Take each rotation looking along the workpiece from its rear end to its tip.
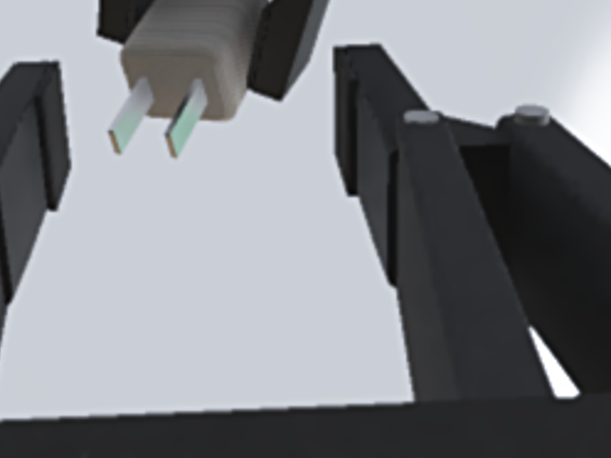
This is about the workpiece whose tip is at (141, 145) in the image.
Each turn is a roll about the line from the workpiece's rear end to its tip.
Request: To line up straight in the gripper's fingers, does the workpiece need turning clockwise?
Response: No
